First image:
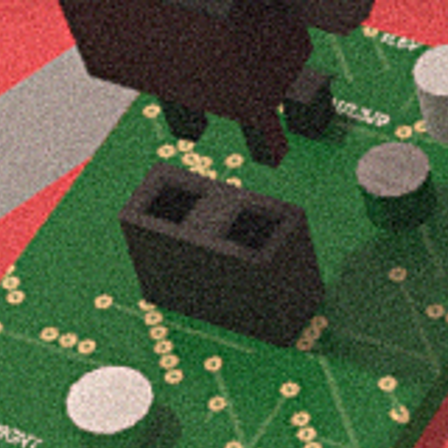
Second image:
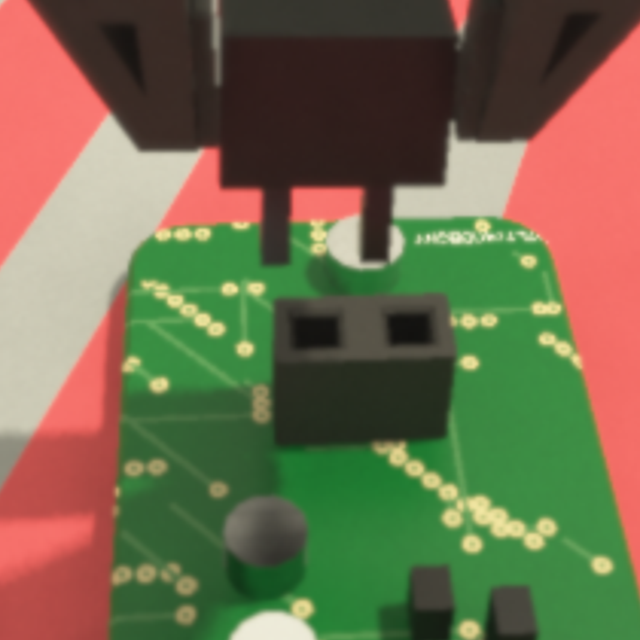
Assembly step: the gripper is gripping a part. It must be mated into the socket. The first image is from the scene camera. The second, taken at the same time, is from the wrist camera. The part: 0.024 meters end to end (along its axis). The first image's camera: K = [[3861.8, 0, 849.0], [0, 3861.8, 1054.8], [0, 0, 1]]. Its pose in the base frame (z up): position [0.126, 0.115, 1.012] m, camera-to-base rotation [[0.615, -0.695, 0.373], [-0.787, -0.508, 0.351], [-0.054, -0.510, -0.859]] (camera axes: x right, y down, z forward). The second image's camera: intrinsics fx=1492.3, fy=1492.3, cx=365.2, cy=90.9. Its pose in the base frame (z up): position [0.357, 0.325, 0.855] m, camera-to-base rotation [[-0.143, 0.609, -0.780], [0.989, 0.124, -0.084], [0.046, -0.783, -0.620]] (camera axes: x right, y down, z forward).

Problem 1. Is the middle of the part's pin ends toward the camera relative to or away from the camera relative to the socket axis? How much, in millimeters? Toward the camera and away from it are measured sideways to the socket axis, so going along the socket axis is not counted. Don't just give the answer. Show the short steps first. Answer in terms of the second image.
The second image: bottom at [324, 255], socket at [363, 326]
The first image: bottom at [231, 142], socket at [210, 212]
Let g be the gap along the axis, d the offset away from the second image's camera, and s the offset to the right in the second image
s ≈ -3.6 mm
In the second image it looks 5.5 mm out along the axis: 0.68 g + 0.73 d + 0.02 s = 5.5
In the first image it looks 5.3 mm out along the axis: 0.7 g - 0.48 d + 0.53 s = 5.3
Solving: g = 9.5 mm, d = -1.2 mm
So: 1.2 mm toward
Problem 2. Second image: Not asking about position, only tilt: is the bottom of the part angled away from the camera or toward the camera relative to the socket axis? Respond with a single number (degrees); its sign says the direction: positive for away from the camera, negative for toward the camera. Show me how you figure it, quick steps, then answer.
If it were straight, the part would be seen about 45° from end-on
It's seen about 51° from end-on
Its rear end leans 51 - 45 = 6° away from the camera, so its bottom points toward the camera
So: -6
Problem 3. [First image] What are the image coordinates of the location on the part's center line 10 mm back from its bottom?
[201, 64]
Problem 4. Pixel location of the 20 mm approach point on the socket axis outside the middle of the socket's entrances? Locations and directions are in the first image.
[164, 46]
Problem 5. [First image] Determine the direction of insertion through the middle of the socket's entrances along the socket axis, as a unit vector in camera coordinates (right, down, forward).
[0.05, 0.51, 0.86]
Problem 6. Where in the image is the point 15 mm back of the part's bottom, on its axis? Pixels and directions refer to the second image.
[331, 101]
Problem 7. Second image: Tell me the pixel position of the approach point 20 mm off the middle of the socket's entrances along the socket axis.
[375, 149]
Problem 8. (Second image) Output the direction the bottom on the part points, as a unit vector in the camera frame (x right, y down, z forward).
[-0.05, 0.84, 0.55]
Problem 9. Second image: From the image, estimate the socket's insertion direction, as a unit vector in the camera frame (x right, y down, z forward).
[-0.05, 0.78, 0.62]
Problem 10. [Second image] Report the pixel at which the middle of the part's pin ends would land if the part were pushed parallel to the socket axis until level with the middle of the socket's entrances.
[321, 334]
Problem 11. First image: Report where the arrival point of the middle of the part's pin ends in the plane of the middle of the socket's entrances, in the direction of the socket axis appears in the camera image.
[251, 218]
